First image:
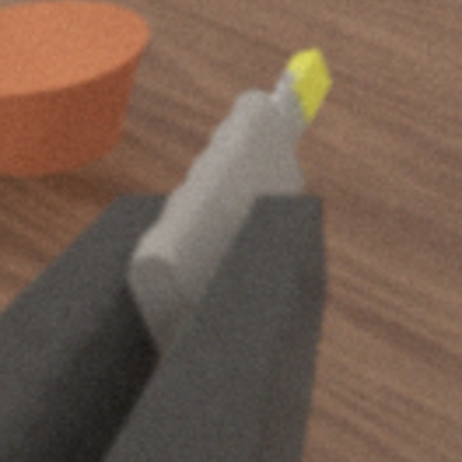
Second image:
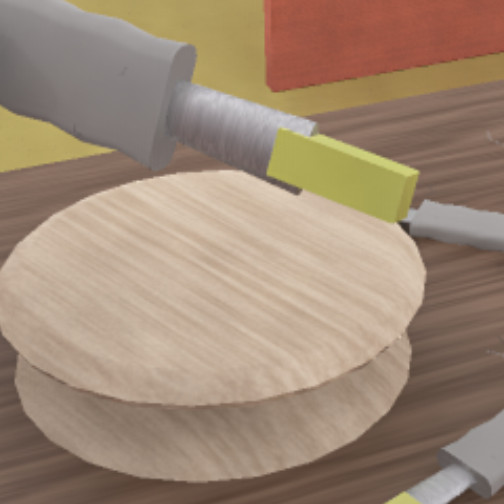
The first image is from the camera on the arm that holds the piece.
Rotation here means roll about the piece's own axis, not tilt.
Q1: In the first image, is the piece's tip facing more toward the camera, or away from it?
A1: Away
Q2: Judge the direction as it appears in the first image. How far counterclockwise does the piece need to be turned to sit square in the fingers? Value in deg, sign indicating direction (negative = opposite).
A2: -17.2
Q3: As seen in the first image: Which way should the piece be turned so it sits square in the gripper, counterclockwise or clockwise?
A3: Clockwise
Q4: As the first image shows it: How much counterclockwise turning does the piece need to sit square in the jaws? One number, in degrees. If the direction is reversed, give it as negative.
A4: -17.2
